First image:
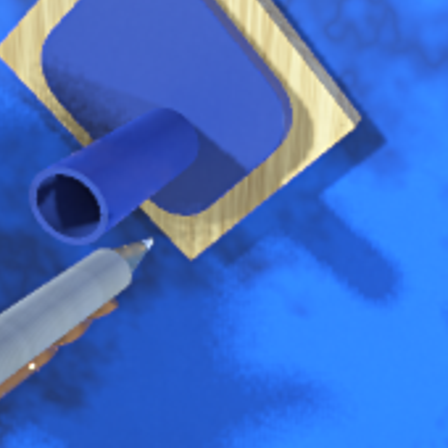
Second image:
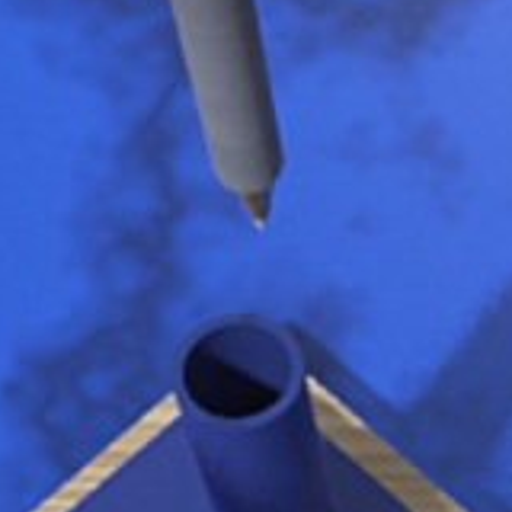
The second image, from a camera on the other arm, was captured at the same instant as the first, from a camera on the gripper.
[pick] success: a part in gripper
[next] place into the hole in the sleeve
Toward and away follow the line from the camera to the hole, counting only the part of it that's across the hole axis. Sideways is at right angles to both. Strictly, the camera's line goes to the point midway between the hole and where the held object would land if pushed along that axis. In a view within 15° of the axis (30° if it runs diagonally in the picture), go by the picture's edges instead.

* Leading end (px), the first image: [151, 240]
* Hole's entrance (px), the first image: [68, 206]
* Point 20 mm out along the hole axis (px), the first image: [6, 248]
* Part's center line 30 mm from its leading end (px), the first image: [45, 315]
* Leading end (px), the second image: [262, 226]
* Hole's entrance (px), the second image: [237, 370]
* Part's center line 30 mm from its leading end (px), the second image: [226, 59]
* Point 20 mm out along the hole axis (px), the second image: [206, 257]
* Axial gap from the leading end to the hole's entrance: 0.0028 m
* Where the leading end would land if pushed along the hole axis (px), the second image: [266, 242]
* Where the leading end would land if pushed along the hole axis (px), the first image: [157, 234]
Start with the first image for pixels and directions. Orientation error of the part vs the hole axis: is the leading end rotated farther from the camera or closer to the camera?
Closer
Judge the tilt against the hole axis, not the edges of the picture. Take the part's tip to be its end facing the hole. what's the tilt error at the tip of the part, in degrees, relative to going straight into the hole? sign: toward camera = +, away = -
+6.0°
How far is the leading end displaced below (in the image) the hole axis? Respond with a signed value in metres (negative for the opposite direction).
+0.0125
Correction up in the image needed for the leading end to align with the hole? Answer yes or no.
Yes
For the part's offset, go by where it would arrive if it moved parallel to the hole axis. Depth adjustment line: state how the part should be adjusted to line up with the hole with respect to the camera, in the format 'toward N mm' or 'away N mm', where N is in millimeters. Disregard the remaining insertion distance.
away 10.0 mm
